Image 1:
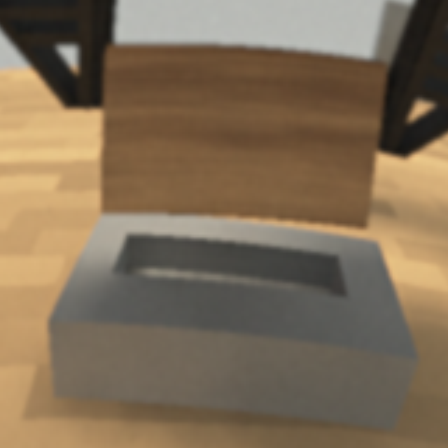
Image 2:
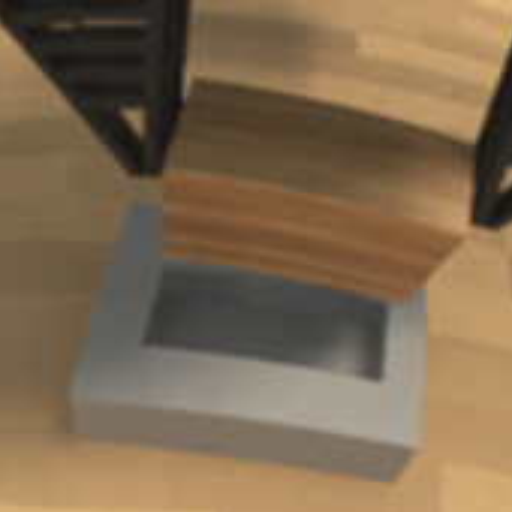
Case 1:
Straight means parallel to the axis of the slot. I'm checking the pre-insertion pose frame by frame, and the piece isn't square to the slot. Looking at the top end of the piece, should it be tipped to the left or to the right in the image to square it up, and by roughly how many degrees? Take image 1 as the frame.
To the right, about 3°

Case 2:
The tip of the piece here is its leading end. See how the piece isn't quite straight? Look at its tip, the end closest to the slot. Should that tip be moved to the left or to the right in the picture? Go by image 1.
Left

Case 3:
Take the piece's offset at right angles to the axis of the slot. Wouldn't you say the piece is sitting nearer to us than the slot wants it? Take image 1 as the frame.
Yes

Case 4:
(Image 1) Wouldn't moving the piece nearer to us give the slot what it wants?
No

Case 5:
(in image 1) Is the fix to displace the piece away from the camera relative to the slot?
Yes

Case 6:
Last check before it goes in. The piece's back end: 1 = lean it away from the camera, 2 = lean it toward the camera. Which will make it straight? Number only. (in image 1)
2
